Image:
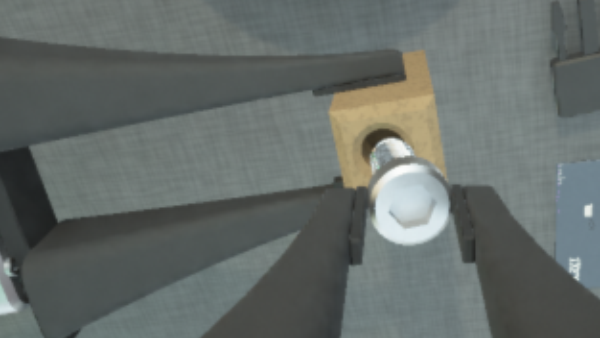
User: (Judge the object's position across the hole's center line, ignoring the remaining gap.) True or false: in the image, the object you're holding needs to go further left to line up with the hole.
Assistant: True
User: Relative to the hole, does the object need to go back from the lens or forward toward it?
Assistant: Back from the lens, 1.3 mm.
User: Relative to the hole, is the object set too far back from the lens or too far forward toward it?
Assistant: Too far forward toward the lens, 1.3 mm.
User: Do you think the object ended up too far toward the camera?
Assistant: Yes
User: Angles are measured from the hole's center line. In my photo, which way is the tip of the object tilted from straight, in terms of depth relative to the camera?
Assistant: Away from the camera
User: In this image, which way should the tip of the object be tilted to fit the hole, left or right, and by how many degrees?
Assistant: Right, 7 degrees
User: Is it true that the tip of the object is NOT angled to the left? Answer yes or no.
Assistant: no
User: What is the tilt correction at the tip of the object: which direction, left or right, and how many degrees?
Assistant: Right, 7°
